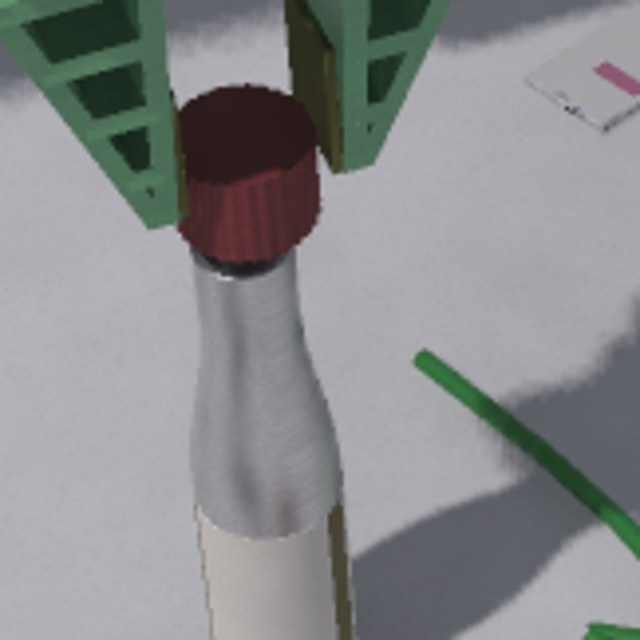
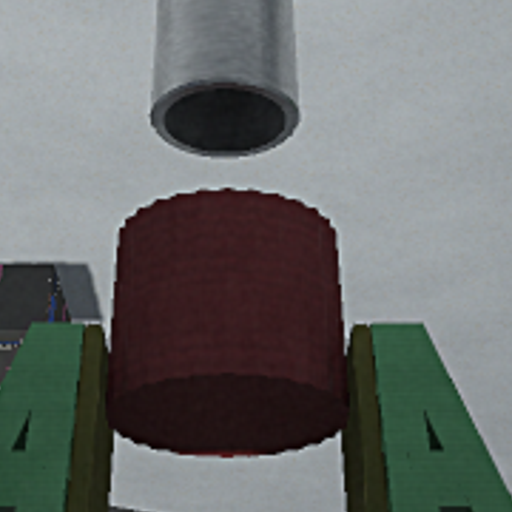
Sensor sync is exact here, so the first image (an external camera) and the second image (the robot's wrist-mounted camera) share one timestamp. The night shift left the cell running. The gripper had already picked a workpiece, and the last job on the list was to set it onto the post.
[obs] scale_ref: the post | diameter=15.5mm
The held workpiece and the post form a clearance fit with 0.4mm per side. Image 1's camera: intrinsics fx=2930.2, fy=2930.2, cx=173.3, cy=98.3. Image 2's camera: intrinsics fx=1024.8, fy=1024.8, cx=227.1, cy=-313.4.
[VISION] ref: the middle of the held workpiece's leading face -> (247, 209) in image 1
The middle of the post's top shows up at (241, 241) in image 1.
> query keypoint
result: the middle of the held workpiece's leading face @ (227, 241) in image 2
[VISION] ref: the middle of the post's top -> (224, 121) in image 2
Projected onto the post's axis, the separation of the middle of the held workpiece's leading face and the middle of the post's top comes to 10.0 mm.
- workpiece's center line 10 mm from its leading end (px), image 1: (241, 158)
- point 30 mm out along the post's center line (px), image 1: (225, 88)
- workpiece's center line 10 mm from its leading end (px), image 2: (227, 356)
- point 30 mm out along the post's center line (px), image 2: (224, 478)
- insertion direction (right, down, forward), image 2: [0.00, -0.62, 0.79]
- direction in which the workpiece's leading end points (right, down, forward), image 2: [0.00, -0.62, 0.79]
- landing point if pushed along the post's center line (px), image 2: (227, 142)
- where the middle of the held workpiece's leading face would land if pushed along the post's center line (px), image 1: (252, 259)

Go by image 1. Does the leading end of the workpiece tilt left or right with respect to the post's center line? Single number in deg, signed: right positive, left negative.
0

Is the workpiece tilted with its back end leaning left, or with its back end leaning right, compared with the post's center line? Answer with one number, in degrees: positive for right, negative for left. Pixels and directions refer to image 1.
0

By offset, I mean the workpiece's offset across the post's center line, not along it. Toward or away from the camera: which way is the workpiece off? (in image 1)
Toward the camera

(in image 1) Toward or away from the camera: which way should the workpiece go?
Away from the camera

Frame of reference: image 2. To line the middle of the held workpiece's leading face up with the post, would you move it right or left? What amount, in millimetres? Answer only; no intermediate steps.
0 mm
